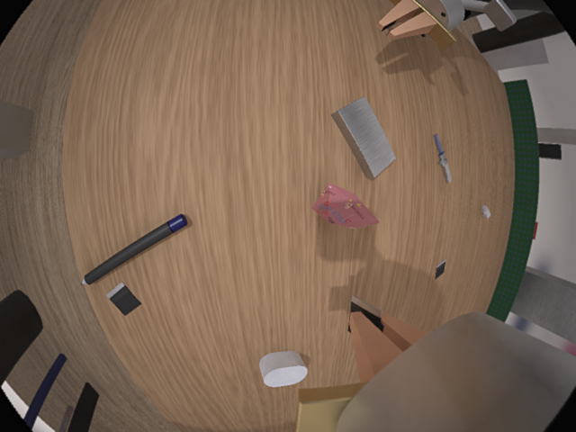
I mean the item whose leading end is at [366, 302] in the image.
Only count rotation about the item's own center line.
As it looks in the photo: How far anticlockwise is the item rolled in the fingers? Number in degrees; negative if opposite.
17

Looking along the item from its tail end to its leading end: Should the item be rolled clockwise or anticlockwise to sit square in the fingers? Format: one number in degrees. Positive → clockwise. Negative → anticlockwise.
-17

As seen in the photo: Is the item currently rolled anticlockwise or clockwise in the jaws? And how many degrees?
17 degrees anticlockwise

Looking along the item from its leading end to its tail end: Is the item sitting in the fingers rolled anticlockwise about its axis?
yes
